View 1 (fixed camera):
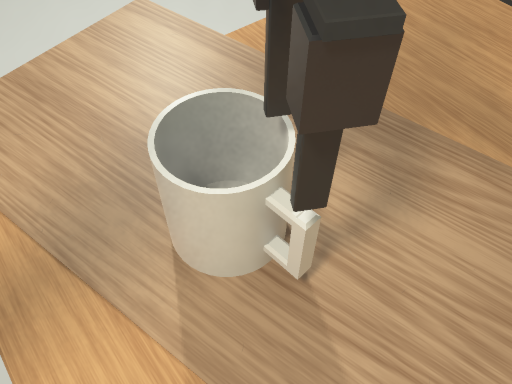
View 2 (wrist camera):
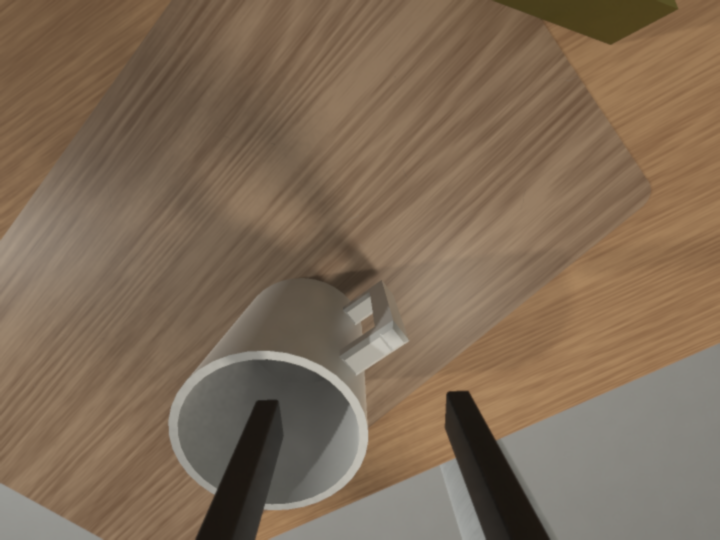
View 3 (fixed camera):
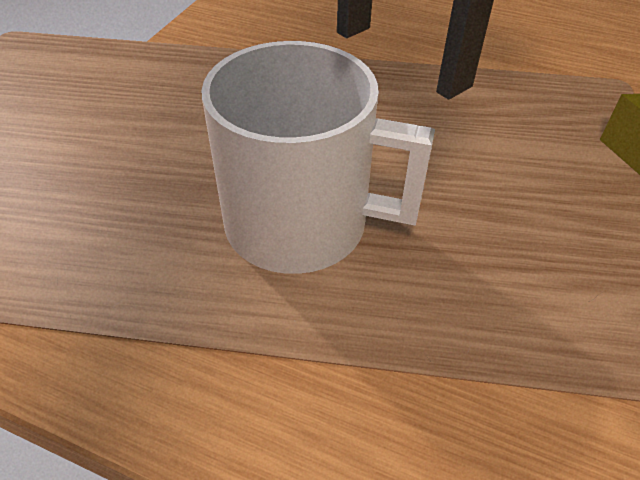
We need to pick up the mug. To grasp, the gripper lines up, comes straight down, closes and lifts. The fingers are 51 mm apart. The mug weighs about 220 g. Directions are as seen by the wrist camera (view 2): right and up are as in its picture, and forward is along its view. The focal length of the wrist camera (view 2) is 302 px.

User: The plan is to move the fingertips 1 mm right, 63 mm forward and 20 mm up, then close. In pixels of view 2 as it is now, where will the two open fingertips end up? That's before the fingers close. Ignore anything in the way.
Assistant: (314, 319) and (412, 315)

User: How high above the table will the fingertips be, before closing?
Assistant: 42 mm

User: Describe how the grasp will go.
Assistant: A finger hits the mug on the way in.

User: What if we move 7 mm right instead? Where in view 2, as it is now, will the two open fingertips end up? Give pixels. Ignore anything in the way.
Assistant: (305, 417) and (467, 409)

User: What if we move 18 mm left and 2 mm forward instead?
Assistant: (227, 414) and (388, 407)

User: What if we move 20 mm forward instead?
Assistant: (296, 390) and (429, 384)

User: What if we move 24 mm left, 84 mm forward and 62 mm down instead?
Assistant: (278, 451) and (364, 447)

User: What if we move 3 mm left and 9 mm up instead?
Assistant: (273, 388) and (436, 380)

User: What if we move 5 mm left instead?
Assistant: (265, 417) and (428, 409)

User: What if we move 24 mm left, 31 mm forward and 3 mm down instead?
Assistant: (242, 388) and (365, 382)

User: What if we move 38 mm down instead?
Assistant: (282, 538) and (444, 529)
